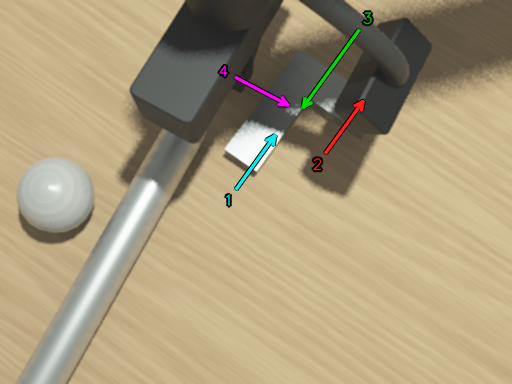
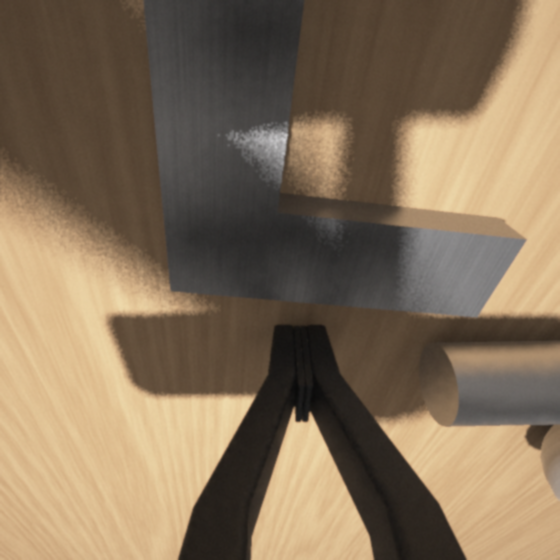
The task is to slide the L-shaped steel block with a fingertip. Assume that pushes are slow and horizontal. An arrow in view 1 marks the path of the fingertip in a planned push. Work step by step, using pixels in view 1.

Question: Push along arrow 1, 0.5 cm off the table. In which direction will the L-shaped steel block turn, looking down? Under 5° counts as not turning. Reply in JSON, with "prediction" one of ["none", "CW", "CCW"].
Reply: Center of mass: [300, 109]
Path: [236, 188] to [274, 135]
Looking along the push, its line passes 0.4 cm left of the center of mass.
That leaves almost no lever to turn it.
Answer: {"prediction": "none"}
